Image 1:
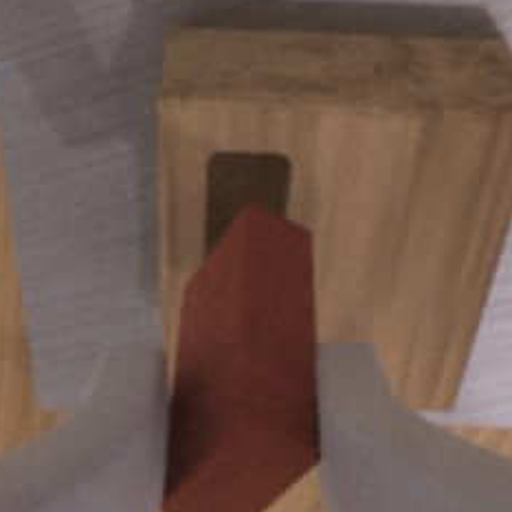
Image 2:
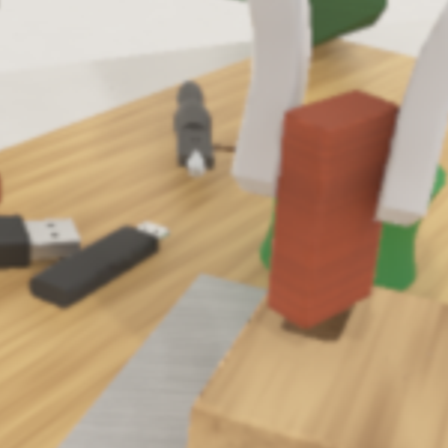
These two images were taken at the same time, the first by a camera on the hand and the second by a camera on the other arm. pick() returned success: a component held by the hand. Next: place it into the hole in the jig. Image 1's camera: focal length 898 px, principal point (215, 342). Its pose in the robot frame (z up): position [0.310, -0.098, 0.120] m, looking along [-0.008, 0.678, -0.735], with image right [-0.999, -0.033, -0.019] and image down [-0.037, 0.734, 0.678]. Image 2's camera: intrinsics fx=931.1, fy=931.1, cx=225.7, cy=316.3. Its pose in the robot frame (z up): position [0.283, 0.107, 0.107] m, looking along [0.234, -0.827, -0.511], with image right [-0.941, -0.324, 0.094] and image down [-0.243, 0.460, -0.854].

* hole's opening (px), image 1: (245, 215)
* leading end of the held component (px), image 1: (246, 263)
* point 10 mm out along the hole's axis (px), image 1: (246, 264)
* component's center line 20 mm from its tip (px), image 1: (240, 382)
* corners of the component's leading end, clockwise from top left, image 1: (249, 197), (318, 232), (243, 321), (178, 292)
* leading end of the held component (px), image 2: (319, 301)
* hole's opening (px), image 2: (320, 312)
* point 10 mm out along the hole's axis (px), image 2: (328, 261)
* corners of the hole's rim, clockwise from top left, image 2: (305, 283), (359, 296), (337, 344), (277, 329)
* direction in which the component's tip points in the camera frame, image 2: [-0.05, 0.84, 0.54]
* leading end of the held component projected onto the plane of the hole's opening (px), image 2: (315, 323)
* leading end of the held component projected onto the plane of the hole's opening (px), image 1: (245, 242)

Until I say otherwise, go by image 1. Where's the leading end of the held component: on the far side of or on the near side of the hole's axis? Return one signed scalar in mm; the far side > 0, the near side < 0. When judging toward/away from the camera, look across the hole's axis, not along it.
+4.1

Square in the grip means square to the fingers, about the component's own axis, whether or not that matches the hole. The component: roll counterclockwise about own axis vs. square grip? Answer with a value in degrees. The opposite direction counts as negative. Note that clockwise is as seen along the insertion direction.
-32

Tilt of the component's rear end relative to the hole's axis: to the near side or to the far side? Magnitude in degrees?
2 degrees to the far side

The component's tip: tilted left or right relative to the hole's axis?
right

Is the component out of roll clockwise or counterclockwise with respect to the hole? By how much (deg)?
28 degrees clockwise

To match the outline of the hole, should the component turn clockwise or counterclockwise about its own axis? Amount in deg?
28 degrees counterclockwise

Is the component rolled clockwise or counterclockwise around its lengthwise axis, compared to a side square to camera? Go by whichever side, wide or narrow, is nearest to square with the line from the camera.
clockwise
